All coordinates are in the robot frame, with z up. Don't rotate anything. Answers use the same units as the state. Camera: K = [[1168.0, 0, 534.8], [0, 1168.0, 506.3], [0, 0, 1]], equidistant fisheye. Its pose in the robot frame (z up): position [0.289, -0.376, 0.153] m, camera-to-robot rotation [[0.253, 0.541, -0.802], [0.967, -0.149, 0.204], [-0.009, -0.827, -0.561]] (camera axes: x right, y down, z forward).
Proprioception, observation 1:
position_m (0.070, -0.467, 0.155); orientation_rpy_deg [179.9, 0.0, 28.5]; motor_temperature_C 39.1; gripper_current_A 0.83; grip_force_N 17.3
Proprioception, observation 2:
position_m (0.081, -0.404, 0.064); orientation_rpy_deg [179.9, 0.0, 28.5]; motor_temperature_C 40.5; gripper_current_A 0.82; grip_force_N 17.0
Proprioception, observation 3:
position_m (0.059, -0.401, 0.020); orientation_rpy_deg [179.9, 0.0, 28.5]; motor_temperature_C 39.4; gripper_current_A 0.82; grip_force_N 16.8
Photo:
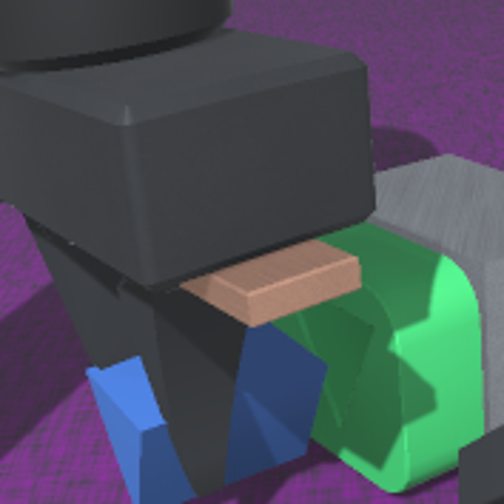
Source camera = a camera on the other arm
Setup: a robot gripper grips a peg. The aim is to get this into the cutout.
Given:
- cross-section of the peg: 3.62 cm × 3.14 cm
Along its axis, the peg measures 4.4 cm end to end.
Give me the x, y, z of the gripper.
(0.059, -0.401, 0.020)

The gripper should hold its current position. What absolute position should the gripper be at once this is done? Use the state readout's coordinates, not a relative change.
(0.059, -0.401, 0.020)

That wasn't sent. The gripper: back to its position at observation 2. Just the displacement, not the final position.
(0.022, -0.003, 0.044)
